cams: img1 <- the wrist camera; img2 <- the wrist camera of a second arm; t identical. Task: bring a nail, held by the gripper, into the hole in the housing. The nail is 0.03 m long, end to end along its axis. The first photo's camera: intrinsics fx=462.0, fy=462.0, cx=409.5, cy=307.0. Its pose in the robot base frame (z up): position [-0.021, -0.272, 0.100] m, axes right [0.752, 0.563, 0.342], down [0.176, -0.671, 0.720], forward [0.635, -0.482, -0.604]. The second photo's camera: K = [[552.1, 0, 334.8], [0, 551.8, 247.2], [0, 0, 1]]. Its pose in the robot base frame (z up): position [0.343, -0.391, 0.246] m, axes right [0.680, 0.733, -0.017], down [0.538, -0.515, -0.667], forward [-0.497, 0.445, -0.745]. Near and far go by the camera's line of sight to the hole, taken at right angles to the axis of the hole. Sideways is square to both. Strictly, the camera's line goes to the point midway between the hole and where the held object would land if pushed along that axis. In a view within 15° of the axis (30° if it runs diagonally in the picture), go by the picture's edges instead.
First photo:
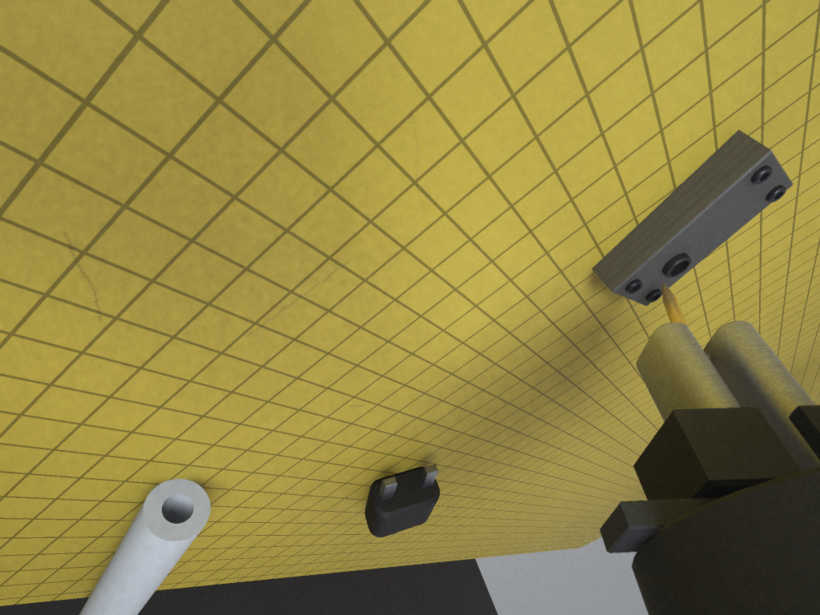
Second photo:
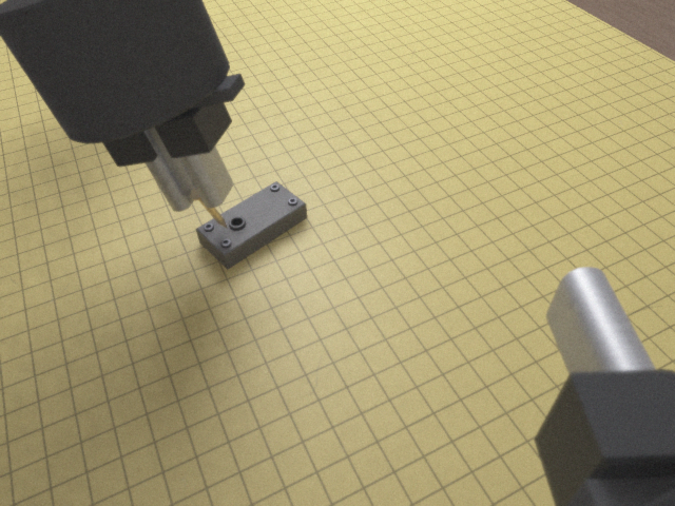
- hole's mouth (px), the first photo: (679, 268)
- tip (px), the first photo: (663, 283)
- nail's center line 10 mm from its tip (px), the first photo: (672, 307)
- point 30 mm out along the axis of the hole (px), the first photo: (749, 335)
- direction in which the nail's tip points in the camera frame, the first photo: [-0.02, -0.84, 0.54]
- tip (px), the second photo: (226, 227)
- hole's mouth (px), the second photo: (236, 221)
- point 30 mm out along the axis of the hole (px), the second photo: (228, 181)
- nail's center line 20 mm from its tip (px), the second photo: (207, 205)
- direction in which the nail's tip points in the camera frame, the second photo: [0.35, 0.57, 0.74]
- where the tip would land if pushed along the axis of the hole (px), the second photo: (226, 228)
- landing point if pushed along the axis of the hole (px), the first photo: (662, 282)

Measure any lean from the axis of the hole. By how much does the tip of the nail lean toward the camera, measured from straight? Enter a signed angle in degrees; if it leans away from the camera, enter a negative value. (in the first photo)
-9°

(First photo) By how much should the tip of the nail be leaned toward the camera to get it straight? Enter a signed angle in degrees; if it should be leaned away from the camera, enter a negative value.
9°

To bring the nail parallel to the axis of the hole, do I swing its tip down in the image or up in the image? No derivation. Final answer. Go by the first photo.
down
